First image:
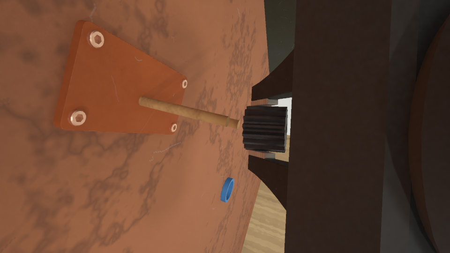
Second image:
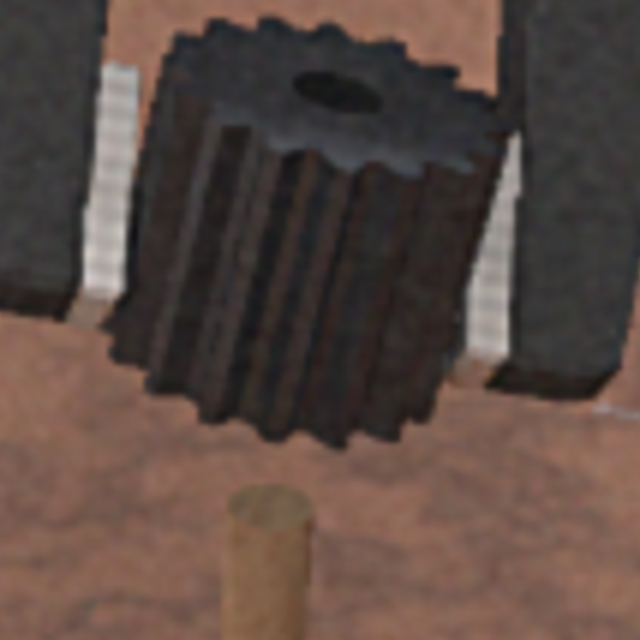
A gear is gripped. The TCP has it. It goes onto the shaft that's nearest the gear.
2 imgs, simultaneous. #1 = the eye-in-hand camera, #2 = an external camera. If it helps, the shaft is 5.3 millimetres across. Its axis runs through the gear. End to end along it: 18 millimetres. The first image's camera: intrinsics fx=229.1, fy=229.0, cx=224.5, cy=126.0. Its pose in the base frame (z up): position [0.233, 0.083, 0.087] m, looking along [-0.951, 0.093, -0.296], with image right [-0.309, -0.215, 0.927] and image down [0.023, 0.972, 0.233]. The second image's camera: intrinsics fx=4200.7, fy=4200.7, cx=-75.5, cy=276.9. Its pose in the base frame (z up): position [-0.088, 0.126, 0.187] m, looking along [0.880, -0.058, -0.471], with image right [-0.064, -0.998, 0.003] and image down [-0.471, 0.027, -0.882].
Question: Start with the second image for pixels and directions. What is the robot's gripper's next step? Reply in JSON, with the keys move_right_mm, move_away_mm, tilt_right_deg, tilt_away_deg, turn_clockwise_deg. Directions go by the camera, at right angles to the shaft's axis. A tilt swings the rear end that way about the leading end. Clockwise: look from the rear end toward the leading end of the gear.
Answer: {"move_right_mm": 0.5, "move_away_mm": 0.1, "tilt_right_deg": -11, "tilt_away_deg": -2, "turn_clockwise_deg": 0}
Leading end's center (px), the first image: (247, 127)
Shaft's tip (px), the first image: (227, 121)
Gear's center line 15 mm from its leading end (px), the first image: (279, 129)
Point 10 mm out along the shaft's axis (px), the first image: (247, 126)
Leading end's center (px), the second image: (268, 359)
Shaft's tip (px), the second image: (270, 506)
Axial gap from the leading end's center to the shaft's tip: 10.1 mm
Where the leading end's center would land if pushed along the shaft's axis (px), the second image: (261, 506)
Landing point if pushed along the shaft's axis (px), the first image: (227, 122)
